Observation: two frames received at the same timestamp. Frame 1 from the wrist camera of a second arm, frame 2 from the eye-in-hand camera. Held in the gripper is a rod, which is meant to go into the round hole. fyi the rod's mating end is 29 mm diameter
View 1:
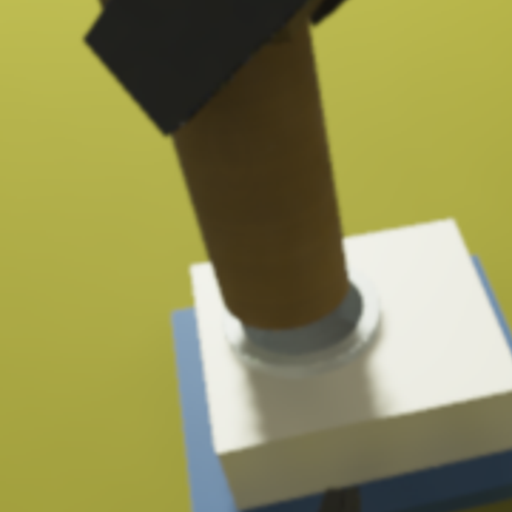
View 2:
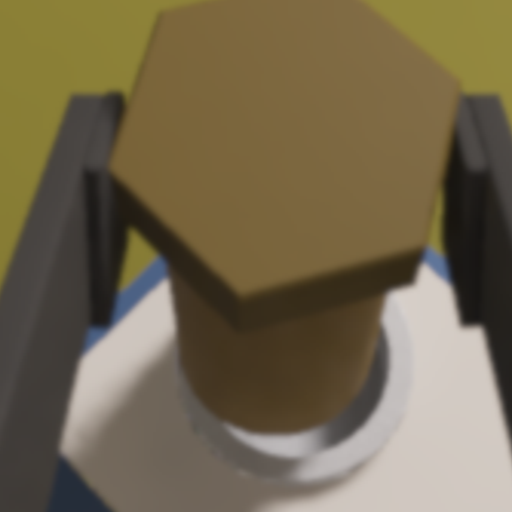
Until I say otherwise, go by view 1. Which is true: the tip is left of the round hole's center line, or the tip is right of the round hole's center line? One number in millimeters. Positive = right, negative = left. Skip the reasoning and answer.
-2.5

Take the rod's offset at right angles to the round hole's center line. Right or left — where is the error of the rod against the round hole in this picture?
Left

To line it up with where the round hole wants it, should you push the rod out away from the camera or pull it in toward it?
Push out

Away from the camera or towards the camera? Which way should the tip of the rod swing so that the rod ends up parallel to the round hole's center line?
away

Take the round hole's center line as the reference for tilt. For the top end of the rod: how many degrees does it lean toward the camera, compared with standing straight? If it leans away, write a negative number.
-2.4°

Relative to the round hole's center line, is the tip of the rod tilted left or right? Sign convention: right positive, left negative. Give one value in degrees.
1.2
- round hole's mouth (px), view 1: [301, 308]
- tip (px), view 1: [287, 291]
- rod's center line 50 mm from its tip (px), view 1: [239, 83]
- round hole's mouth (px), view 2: [295, 356]
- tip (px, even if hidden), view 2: [275, 340]
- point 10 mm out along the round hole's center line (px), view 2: [295, 339]
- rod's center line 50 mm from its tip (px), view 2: [281, 215]
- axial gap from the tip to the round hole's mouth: 7.7 mm
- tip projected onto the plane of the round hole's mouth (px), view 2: [275, 352]
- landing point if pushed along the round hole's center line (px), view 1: [291, 315]

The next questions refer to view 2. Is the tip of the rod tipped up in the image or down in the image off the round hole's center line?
down

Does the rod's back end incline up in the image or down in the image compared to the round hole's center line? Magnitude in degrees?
up, 2.5°
